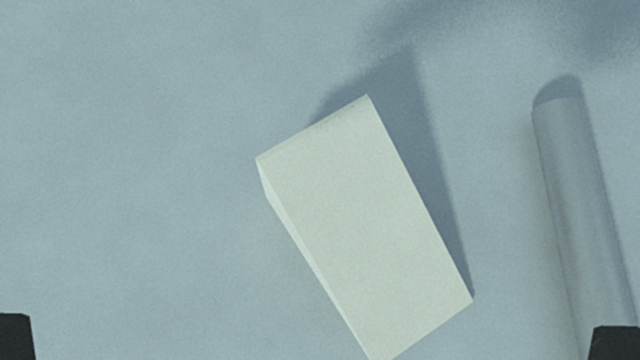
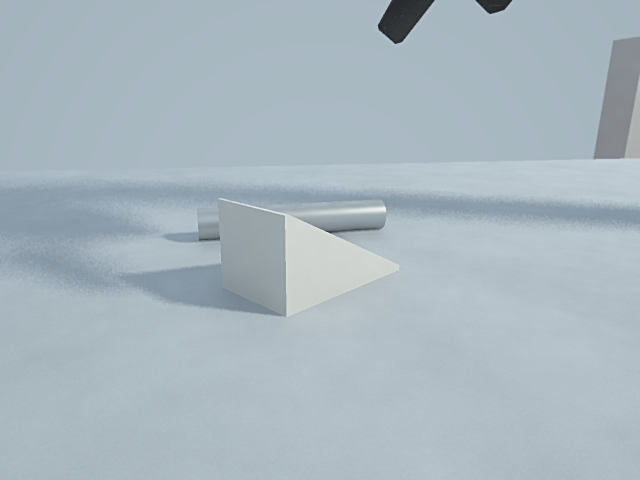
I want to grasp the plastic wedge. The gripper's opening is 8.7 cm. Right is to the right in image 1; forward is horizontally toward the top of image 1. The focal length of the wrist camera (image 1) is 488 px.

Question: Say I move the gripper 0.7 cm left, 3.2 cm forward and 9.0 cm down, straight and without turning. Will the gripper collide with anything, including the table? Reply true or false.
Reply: false

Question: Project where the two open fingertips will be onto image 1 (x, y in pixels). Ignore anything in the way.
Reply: [168, 255] and [415, 260]

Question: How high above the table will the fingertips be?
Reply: 3.2 cm
